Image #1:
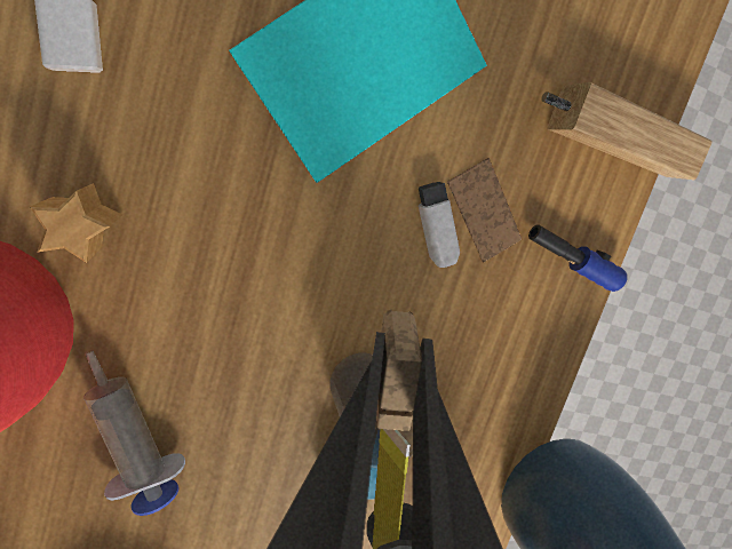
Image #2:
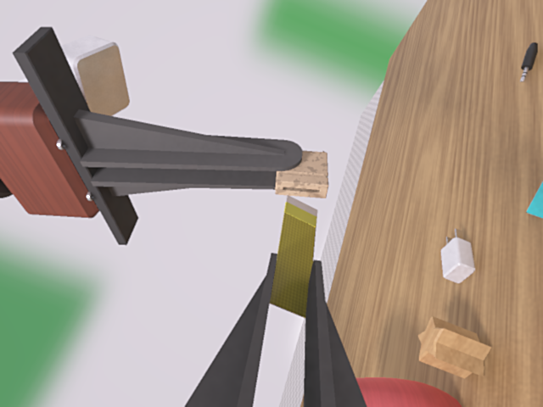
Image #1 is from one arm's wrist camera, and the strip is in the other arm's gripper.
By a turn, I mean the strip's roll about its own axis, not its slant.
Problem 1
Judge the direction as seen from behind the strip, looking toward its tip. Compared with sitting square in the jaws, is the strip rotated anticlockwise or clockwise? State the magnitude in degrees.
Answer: 24 deg clockwise
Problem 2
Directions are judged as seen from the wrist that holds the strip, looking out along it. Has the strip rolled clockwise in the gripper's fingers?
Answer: yes
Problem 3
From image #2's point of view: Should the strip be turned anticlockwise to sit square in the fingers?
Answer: yes
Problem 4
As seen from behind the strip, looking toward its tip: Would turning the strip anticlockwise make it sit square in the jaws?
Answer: yes
